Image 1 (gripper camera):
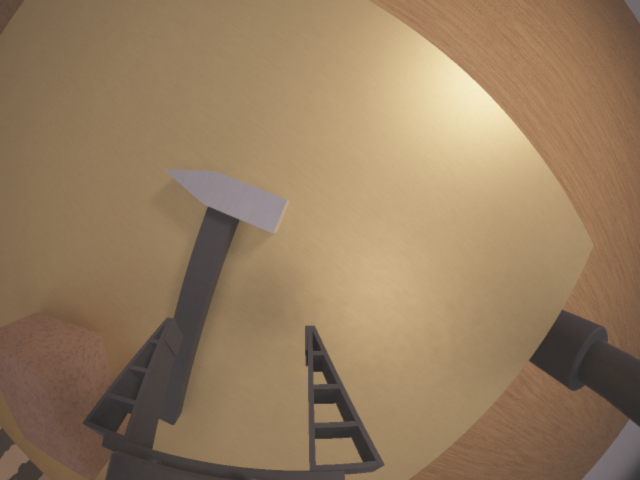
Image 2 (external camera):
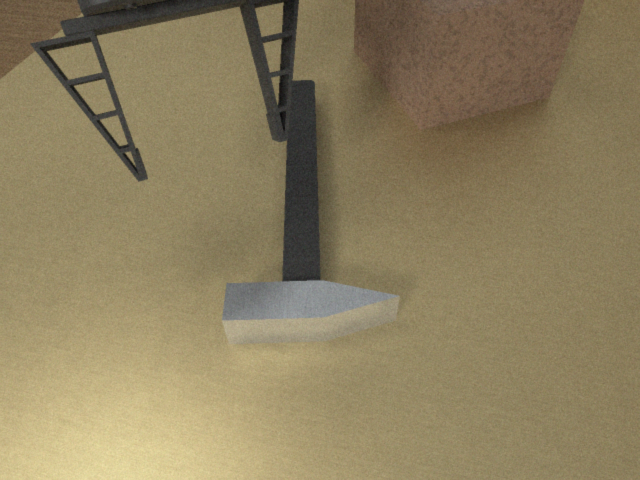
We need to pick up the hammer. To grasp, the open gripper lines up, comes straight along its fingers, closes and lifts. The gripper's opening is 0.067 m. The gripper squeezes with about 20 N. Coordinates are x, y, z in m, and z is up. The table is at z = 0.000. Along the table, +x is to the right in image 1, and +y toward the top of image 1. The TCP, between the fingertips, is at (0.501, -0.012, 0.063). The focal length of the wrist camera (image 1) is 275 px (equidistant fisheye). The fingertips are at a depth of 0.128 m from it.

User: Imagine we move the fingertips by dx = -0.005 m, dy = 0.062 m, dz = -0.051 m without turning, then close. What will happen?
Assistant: It's held firmly, and lifts cleanly.
